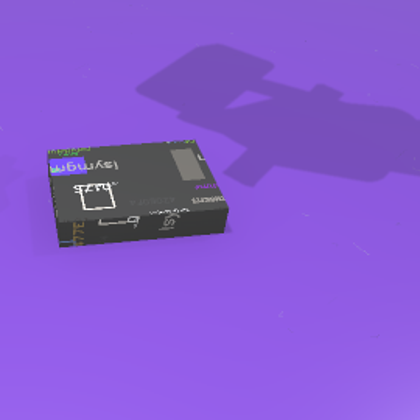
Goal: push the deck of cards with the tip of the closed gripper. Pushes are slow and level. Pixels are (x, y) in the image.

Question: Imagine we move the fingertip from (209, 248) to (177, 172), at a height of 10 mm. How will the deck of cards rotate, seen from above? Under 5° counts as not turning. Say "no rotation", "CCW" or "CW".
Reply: CCW
